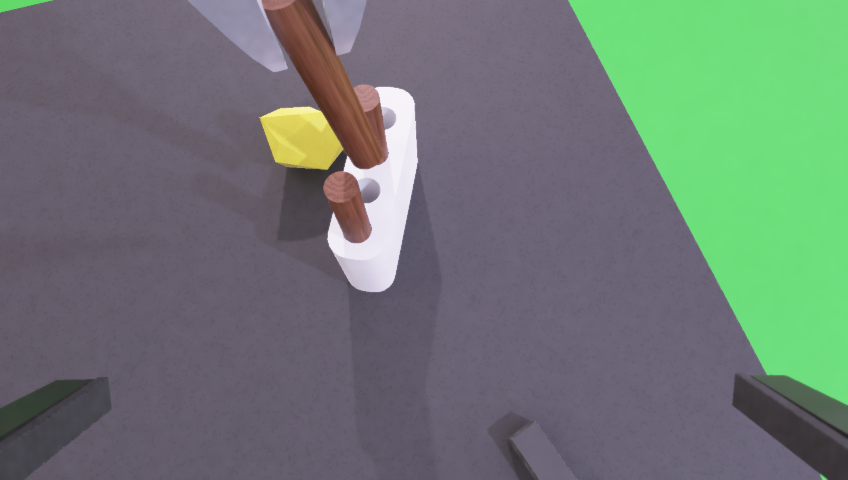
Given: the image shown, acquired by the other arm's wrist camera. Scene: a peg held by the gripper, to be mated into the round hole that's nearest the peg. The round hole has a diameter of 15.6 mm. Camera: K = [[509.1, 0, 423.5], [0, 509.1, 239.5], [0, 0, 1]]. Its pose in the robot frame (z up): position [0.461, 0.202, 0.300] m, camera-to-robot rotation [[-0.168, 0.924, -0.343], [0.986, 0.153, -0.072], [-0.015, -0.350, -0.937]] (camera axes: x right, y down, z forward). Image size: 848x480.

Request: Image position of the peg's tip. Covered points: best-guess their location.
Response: [366, 155]
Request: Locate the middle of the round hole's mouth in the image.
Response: [366, 190]
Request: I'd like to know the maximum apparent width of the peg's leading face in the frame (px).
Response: 33 px
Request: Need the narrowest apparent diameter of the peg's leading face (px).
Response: 27 px
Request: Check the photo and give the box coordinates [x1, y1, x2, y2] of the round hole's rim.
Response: [351, 177, 380, 203]
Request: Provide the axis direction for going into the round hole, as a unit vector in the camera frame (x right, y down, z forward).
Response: [0.01, 0.35, 0.94]
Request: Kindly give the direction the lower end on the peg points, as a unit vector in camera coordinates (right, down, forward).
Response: [0.17, 0.37, 0.91]
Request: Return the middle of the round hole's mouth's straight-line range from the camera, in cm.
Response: 27.9 cm
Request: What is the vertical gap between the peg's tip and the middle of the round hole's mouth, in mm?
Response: 43.5 mm
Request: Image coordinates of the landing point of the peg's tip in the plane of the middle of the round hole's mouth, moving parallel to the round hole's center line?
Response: [376, 196]
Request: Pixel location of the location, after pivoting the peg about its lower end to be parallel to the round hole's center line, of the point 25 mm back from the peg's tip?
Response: [359, 124]
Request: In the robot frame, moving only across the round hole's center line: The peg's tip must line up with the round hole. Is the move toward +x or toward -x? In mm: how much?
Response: -x, 2.4 mm
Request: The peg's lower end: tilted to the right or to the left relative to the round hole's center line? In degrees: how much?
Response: Right, 8°
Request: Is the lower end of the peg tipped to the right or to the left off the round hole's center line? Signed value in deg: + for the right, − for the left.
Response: +8
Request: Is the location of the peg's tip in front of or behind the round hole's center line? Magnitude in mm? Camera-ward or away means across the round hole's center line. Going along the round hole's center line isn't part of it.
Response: In front, 4.7 mm
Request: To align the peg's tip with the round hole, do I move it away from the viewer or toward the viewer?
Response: Away
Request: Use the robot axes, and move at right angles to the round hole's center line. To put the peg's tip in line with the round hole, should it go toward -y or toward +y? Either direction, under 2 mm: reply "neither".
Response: -y
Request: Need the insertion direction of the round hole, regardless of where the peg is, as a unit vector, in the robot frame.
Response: [0.00, 0.00, -1.00]
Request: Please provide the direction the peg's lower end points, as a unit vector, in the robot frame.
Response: [0.00, 0.16, -0.99]
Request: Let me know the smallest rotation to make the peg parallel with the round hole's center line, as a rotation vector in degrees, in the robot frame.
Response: [-9, 0, 0]
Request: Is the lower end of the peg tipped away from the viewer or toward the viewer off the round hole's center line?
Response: Toward
